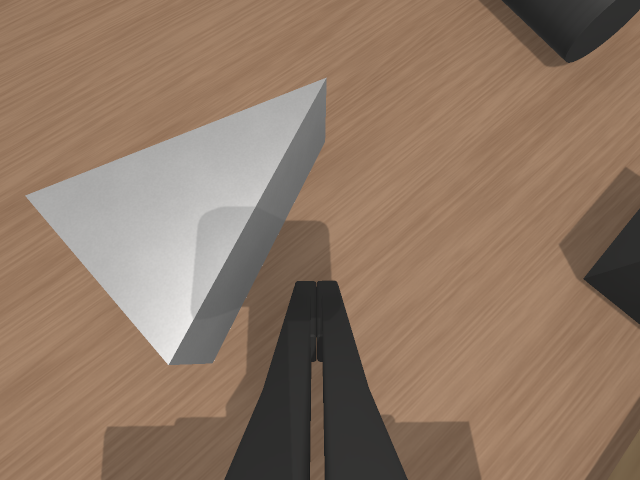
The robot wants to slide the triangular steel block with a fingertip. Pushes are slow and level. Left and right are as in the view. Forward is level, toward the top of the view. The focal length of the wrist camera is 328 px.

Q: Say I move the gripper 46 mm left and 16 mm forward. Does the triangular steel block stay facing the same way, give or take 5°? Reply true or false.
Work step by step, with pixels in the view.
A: The push goes from (316, 292) to (206, 255).
In the view, it goes mostly left.
The center of mass is at (202, 220). Projected to the push's height, it's at (212, 233).
The push's line passes below the center of mass.
Pushing left, below the center of mass, turns it clockwise.
Answer: false
